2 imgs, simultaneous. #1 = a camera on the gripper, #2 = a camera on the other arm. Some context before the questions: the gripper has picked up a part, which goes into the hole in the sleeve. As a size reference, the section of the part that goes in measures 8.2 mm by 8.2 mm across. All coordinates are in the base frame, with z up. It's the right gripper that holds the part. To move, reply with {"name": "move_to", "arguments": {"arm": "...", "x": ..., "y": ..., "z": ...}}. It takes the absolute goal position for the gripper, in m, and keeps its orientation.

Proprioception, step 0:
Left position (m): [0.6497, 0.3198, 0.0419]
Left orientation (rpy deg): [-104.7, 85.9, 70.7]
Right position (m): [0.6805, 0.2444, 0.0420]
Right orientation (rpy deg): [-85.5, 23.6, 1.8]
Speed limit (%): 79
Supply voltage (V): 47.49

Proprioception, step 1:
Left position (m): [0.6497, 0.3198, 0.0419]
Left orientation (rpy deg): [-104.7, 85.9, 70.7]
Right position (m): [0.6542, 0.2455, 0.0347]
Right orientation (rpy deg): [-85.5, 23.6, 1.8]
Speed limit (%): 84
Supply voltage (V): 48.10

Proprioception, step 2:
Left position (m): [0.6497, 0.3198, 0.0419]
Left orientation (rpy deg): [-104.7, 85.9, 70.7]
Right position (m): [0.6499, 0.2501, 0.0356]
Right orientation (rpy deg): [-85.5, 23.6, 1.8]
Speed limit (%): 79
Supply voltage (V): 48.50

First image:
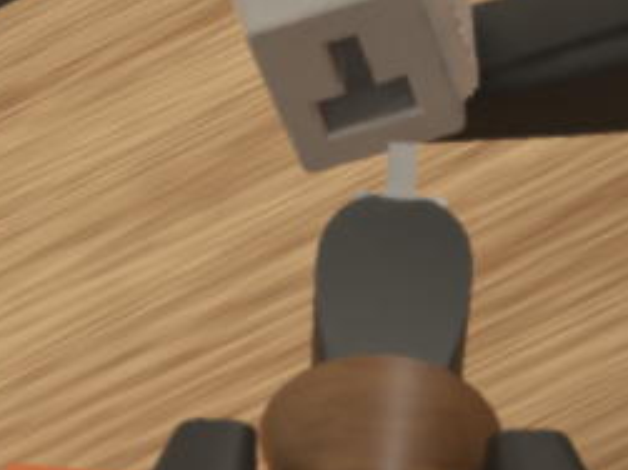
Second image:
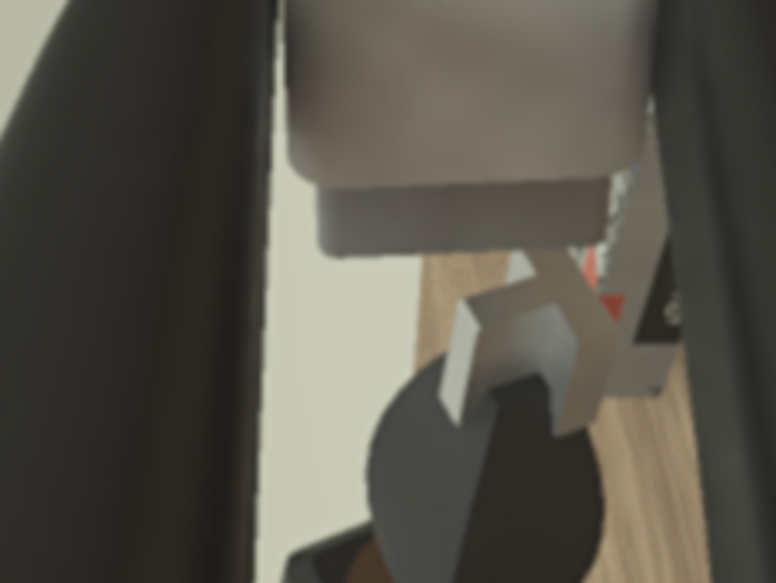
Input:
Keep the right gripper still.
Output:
{"name": "move_to", "arguments": {"arm": "right", "x": 0.6499, "y": 0.2501, "z": 0.0356}}
